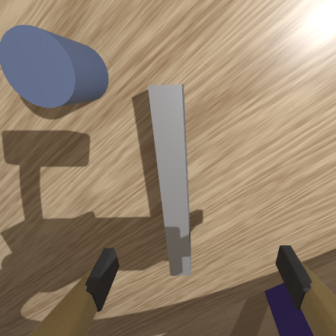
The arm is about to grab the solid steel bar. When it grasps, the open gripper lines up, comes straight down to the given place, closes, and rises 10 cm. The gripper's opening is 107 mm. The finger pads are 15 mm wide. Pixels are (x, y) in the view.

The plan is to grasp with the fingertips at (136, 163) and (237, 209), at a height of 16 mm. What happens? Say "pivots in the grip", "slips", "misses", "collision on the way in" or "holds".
pivots in the grip
